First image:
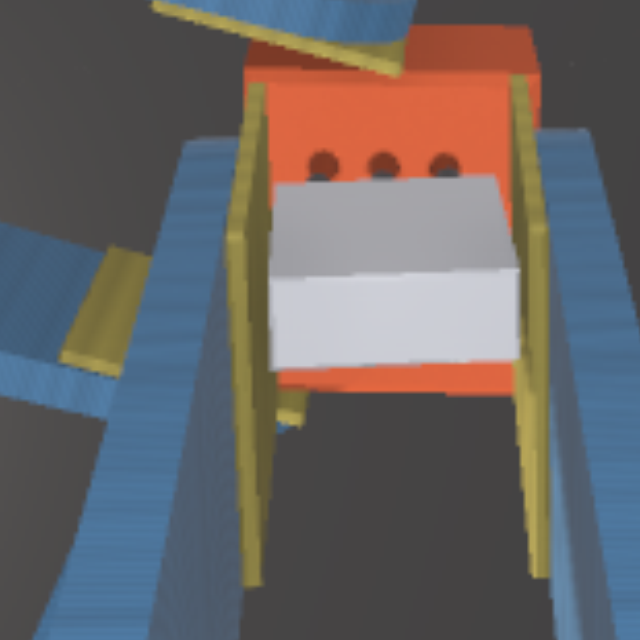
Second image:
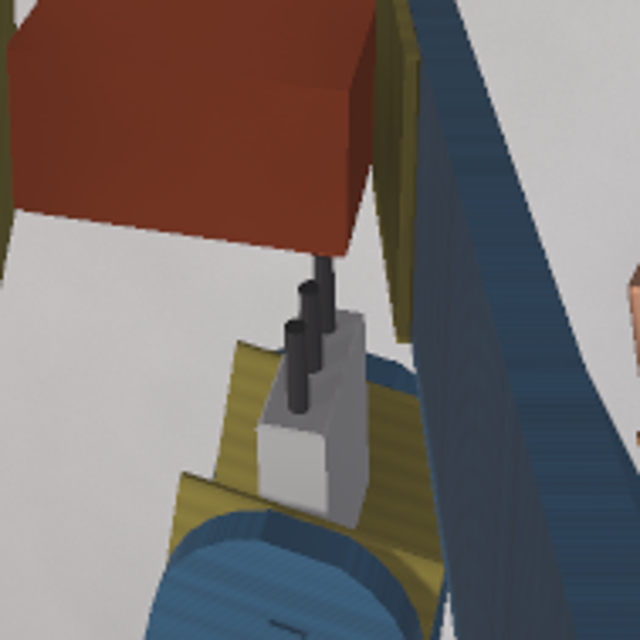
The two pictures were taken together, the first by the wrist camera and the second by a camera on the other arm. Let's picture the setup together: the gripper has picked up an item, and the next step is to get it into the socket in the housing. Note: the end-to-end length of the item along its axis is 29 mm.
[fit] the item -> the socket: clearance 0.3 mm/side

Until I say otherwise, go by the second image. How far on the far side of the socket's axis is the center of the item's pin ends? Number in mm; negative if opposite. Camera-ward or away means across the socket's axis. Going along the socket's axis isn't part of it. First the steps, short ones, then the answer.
The second image: tip at (309, 287), socket at (277, 167)
The first image: tip at (383, 182), socket at (384, 168)
Let g be the gap along the axis, d the offset away from the second image's camera, and s the offset to the right in the second image
s ≈ 2.9 mm
In the second image it looks 10.2 mm out along the axis: 0.83 g - 0.56 d + 0.01 s = 10.2
In the first image it looks -0.1 mm across the axis (right is positive): 0.98 d + 0.22 s = -0.1
Solving: g = 11.7 mm, d = -0.8 mm
Answer: -0.8

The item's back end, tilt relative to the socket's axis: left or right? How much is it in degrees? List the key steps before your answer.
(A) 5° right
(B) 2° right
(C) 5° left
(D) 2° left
Tip at (309, 287)
20 mm back along its center line: (316, 466)
If it were straight, that would be at (308, 470)
The difference has a component of 8.2 px right
At about 10.85 px/mm, that's 8.2 / 10.85 = 0.8 mm
Its back end leans asin(0.8 / 20) = 2° that way, so its tip points left
Answer: B
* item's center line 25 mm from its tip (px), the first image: (393, 299)
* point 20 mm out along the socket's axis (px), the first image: (384, 258)
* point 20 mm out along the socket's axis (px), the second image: (277, 357)
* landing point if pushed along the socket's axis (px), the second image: (310, 172)
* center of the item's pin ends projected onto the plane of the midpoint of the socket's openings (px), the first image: (383, 134)
